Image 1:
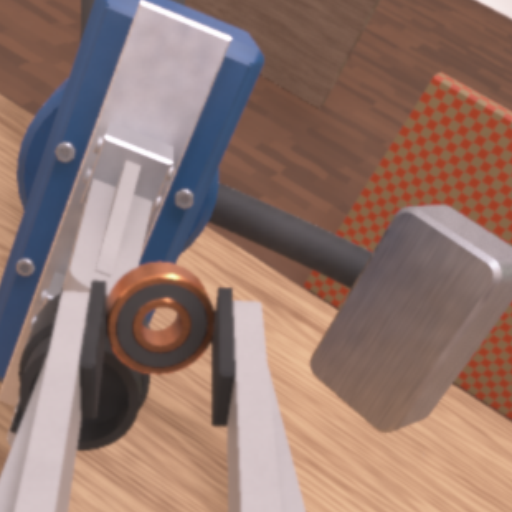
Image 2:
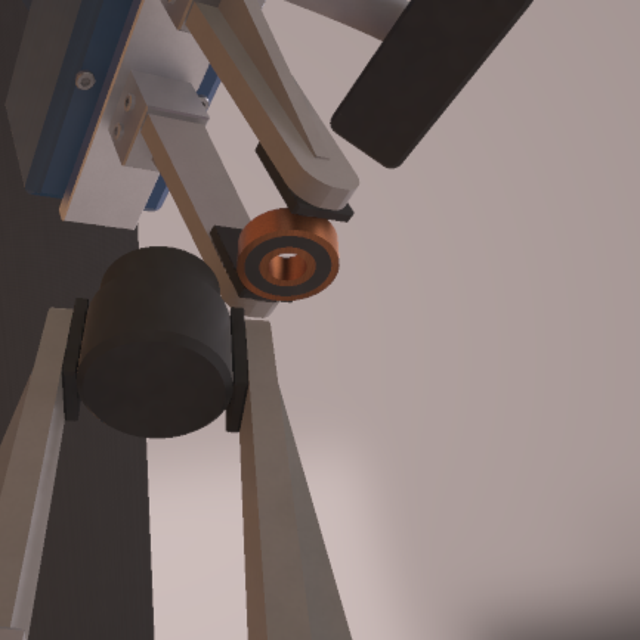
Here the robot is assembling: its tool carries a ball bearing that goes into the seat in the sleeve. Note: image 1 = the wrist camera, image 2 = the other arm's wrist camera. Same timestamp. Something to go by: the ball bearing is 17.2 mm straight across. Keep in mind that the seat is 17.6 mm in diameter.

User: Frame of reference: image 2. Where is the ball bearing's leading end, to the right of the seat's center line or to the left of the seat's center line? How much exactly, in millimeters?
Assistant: 22.2 mm right
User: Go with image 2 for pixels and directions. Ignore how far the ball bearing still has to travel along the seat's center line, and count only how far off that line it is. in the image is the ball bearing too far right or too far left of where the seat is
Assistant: too far right
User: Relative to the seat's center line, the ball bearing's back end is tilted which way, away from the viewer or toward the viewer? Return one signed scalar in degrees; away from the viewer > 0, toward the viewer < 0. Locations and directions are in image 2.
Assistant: -7
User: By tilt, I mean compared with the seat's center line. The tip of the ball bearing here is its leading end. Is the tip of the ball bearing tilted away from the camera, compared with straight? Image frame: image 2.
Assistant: Yes
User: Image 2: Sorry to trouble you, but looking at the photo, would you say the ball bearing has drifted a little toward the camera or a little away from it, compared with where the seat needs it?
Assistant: toward
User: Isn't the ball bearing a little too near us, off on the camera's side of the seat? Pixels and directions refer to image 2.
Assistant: Yes
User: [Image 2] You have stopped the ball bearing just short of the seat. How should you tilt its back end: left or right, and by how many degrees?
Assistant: Left, 4°
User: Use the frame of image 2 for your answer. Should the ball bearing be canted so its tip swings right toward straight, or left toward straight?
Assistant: Right
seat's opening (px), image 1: (79, 399)
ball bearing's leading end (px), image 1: (157, 311)
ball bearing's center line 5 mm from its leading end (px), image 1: (161, 324)
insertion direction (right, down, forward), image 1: [0.08, -0.45, 0.89]
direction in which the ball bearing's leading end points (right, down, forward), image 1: [-0.06, -0.45, 0.89]
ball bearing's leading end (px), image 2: (287, 267)
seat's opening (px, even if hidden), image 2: (159, 295)
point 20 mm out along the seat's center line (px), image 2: (163, 230)
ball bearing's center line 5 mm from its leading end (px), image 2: (287, 247)
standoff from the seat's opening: 2.0 mm
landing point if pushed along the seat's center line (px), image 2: (288, 274)
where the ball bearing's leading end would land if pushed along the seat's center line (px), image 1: (157, 307)
